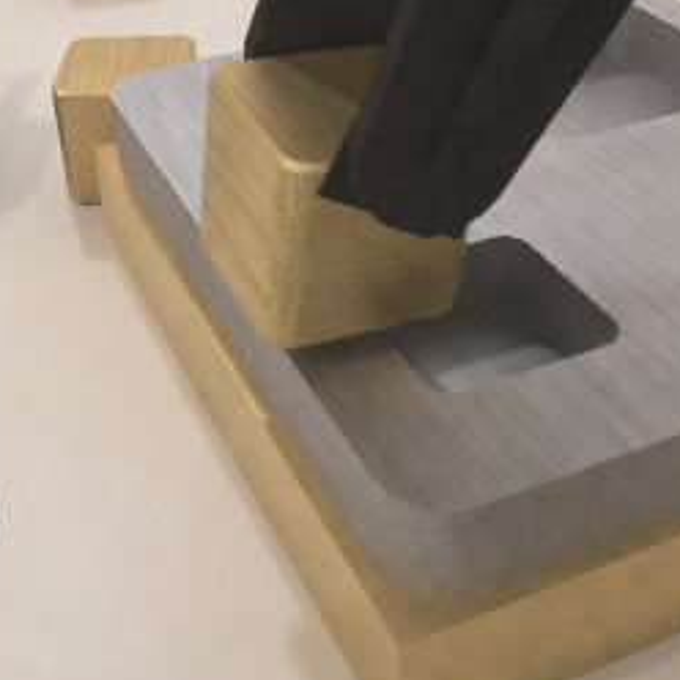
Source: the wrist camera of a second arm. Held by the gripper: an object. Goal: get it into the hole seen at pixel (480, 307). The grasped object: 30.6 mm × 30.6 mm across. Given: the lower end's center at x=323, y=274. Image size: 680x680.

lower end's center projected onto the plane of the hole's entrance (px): x=323, y=293
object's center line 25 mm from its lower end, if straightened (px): x=318, y=125
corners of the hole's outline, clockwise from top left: x=339, y=279, x=515, y=230, x=633, y=336, x=438, y=400
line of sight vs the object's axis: 54 degrees
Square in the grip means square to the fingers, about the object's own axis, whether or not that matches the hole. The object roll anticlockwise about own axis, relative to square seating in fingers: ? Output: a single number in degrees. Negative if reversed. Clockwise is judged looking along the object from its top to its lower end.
3
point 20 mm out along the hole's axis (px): x=487, y=190
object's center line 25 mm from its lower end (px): x=341, y=128
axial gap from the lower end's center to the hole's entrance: 3.5 mm
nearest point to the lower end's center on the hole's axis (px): x=481, y=287
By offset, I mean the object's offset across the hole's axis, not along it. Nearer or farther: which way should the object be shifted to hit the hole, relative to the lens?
Nearer
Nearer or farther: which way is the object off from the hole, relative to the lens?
Farther
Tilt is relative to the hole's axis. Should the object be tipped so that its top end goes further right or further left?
left
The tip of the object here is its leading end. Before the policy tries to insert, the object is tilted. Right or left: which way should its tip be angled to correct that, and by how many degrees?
Right, 7 degrees
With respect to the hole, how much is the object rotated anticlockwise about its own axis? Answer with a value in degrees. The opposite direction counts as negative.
2
